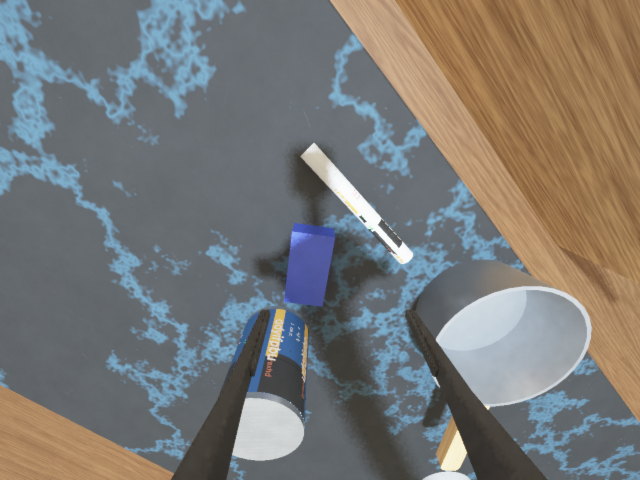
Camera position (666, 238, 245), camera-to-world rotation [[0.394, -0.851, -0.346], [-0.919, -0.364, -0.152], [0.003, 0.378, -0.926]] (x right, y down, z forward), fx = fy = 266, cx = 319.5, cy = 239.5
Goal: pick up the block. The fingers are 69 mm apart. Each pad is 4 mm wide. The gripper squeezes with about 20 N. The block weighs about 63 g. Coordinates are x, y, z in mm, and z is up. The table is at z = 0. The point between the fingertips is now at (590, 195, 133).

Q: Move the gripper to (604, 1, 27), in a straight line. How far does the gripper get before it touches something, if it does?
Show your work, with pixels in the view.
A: Path of the gripper's tip: (337, 312) to (516, 297)
Height above the table: 133 mm to 27 mm
After 174 mm, a finger hits the pan at (460, 311).
Answer: About 174 mm
